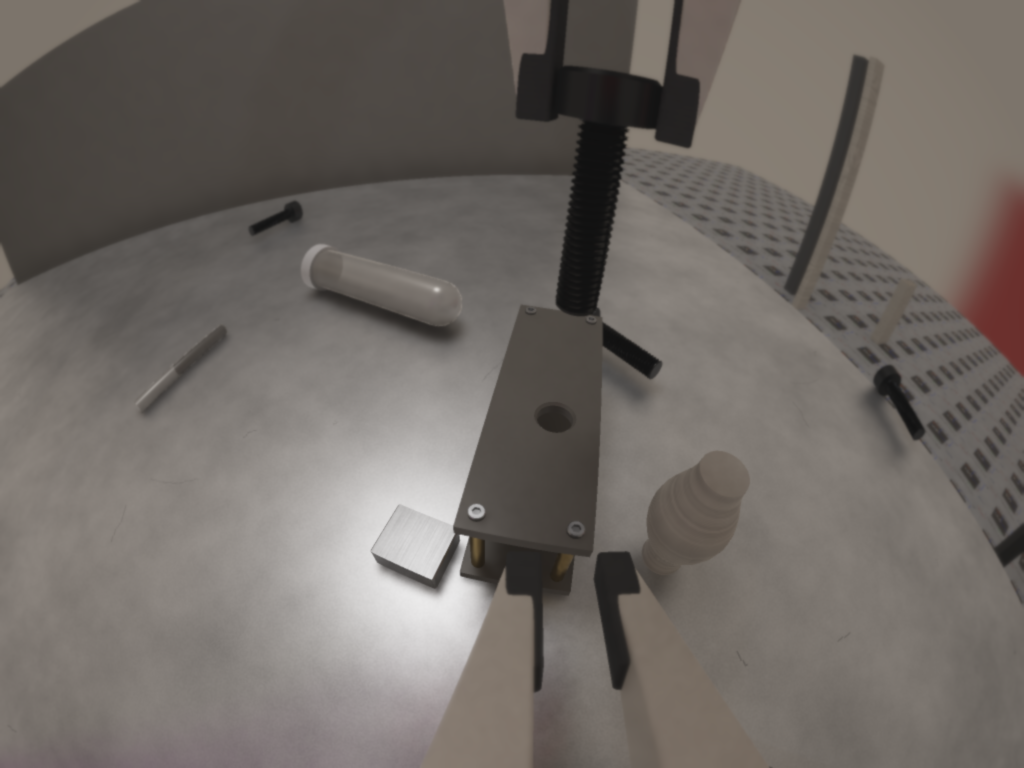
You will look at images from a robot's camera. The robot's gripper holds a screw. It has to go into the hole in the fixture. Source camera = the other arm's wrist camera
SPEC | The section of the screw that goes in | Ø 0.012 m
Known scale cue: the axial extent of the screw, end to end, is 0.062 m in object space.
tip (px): (575, 305)
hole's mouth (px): (555, 416)
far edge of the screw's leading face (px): (577, 295)
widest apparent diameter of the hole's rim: 37 px
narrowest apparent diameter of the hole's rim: 27 px
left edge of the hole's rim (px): (537, 413)
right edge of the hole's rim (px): (573, 420)
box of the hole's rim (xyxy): [536, 403, 573, 430]
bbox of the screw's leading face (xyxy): [555, 294, 596, 317]
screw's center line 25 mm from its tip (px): (590, 220)
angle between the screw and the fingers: 0°
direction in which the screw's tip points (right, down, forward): [-0.06, 0.73, 0.68]
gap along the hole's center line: 44.9 mm
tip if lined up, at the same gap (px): (575, 305)
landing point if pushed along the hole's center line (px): (555, 416)

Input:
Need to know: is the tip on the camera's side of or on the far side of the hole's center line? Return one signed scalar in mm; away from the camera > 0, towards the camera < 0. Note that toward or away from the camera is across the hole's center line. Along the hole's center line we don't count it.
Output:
0.0

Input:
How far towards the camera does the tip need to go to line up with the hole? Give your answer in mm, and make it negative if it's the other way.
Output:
0.0
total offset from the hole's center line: 0.1 mm
